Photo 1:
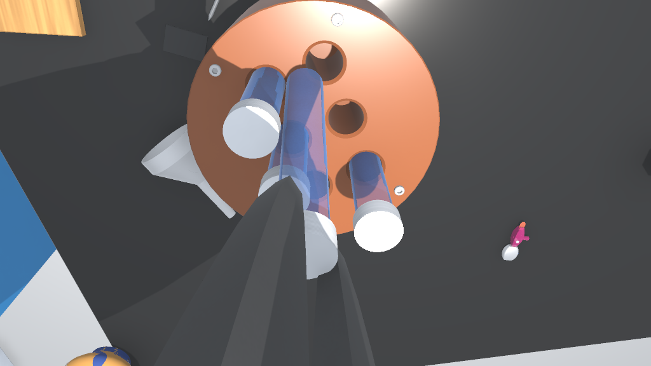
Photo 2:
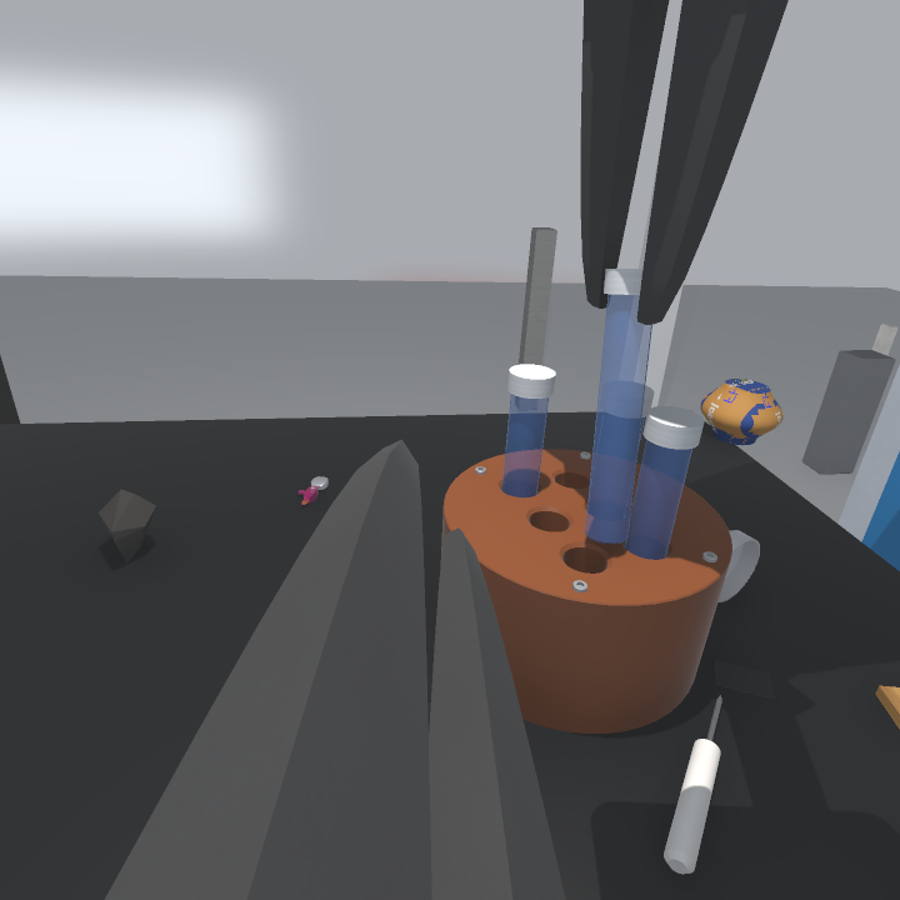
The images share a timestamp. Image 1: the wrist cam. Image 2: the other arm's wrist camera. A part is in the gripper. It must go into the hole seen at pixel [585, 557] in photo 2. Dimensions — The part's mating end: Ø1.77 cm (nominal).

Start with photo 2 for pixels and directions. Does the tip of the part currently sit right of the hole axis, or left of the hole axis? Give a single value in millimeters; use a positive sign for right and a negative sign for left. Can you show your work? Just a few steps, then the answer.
Tip at [606, 536], hole at [585, 557]
Gap along the axis ≈ 5.0 mm
Pushed straight in, it lands at [604, 546]
Its miss has a component of 16.3 px right
Scale that way ≈ 2.44 px/mm
Offset = 16.3 / 2.44 = 6.7 mm
So: 6.7

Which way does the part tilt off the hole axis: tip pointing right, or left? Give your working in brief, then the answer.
Tip at [606, 536]
50 mm back along its center line: [618, 422]
If it were straight, that would be at [626, 430]
The difference has a component of 9.1 px left
At about 2.6 px/mm, that's 9.1 / 2.6 = 3.5 mm
Its tail end leans asin(3.5 / 50) = 4° that way, so its tip points right
So: right

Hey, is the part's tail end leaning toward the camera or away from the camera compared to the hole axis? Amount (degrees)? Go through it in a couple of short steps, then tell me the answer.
If it were straight, the part would be seen about 57° from end-on
It's seen about 68° from end-on
Its tail end leans 68 - 57 = 11° away from the camera, so its tip points toward the camera
So: away, 11°

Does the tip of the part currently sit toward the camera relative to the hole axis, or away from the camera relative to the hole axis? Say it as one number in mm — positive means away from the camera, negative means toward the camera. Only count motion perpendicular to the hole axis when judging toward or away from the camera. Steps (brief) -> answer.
Photo 2: tip at [606, 536], hole at [585, 557]
Photo 1: tip at [304, 84], hole at [324, 63]
Let g be the gap along the axis, d the offset away from photo 2's camera, and s the offset to the right in photo 2
s ≈ 6.7 mm
In photo 2 it looks 10.3 mm out along the axis: 0.82 g + 0.57 d - 0.01 s = 10.3
In photo 1 it looks 9.1 mm out along the axis: 0.24 g + 0.91 d - 0.33 s = 9.1
Solving: g = 4.9 mm, d = 11.1 mm
So: 11.1
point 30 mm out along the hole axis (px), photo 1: [325, 80]
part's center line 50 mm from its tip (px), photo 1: [304, 143]
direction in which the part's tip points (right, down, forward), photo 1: [-0.03, -0.64, 0.77]
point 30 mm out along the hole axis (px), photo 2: [596, 495]
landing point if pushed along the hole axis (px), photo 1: [305, 81]

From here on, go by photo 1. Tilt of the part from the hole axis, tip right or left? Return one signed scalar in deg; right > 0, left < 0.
-1

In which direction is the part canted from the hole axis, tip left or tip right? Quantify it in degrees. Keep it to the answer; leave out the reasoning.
left, 1°

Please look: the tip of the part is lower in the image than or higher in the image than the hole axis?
lower

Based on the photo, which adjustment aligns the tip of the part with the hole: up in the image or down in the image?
up
